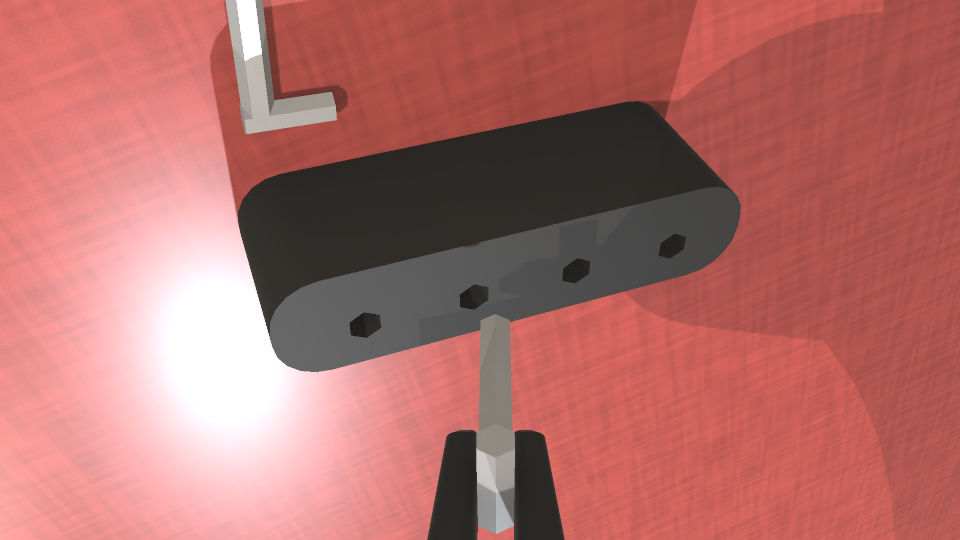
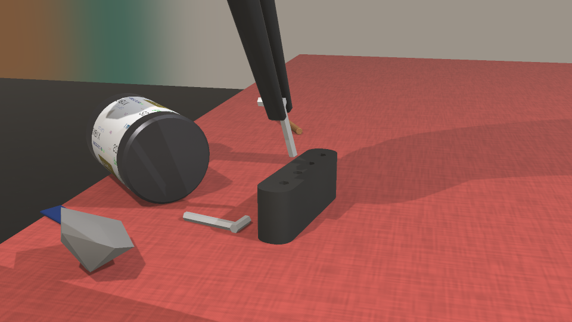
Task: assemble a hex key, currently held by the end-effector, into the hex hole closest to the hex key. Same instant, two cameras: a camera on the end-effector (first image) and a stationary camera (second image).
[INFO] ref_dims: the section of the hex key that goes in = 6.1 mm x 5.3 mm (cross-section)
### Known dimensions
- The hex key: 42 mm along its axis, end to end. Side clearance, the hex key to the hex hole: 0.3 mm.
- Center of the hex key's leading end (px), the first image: [495, 325]
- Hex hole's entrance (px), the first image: [474, 297]
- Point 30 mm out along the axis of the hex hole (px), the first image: [535, 412]
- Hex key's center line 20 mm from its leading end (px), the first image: [495, 407]
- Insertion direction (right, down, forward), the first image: [-0.35, -0.63, 0.70]
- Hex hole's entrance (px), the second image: [297, 172]
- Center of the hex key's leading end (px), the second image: [293, 155]
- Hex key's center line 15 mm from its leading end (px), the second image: [288, 135]
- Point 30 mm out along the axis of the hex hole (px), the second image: [298, 127]
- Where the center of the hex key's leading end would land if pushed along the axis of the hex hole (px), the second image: [292, 172]
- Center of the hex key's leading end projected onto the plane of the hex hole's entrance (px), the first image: [473, 284]
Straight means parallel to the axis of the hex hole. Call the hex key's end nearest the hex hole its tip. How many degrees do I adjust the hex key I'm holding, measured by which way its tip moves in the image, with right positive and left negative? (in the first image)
-18°
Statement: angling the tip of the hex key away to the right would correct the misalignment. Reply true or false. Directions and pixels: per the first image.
false
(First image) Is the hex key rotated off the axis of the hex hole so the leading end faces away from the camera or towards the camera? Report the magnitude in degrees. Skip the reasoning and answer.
11° away
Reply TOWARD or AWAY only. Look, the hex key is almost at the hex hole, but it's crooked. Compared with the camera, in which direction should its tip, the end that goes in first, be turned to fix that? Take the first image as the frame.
TOWARD
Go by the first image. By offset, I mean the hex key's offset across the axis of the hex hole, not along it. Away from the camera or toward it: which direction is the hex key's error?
Toward the camera.
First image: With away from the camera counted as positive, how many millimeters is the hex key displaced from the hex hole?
-3 mm
